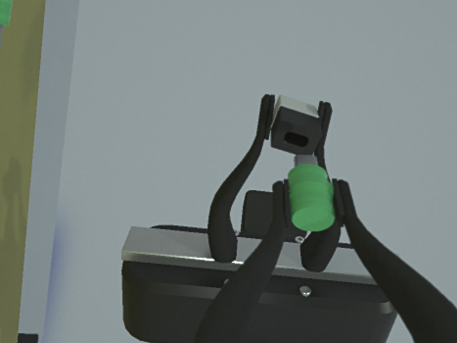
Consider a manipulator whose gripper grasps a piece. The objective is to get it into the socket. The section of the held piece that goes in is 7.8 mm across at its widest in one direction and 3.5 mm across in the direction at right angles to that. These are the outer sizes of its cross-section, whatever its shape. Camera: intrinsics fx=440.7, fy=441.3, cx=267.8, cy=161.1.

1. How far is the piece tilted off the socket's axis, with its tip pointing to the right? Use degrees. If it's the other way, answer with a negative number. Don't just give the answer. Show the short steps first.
Tip at (305, 159)
30 mm back along its center line: (312, 214)
If it were straight, that would be at (312, 214)
The difference has a component of 0.0 px to the right
At about 3.5 px/mm, that's 0.0 / 3.5 = 0.0 mm
Its tail end leans asin(0.0 / 30) = 0° that way
Answer: 0
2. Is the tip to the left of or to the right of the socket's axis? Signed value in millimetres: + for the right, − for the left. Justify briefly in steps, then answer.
Tip at (305, 159), socket at (296, 139)
Gap along the axis ≈ 11.2 mm
Pushed straight in, it lands at (302, 142)
Its miss has a component of 6.4 px to the right
Scale that way ≈ 2.74 px/mm
Offset = 6.4 / 2.74 = 2.3 mm
Answer: 2.3
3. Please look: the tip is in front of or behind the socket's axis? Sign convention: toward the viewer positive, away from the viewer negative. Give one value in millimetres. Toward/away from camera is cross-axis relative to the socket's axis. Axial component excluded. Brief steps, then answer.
Tip at (305, 159), socket at (296, 139)
Gap along the axis ≈ 11.2 mm
Pushed straight in, it lands at (302, 142)
Its miss has a component of 3.6 px away from the viewer
Scale that way ≈ 2.38 px/mm
Offset = 3.6 / 2.38 = 1.5 mm
Answer: -1.5
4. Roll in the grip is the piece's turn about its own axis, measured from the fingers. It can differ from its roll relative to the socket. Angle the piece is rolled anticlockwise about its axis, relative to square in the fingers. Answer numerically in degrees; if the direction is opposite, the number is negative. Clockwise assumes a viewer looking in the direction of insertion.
-4
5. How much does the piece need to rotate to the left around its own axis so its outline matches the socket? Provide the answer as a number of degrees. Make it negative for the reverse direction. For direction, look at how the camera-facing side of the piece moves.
-17
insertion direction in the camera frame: [0.00, -0.53, 0.85]
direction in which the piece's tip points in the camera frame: [0.00, -0.53, 0.85]
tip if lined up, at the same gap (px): (297, 156)
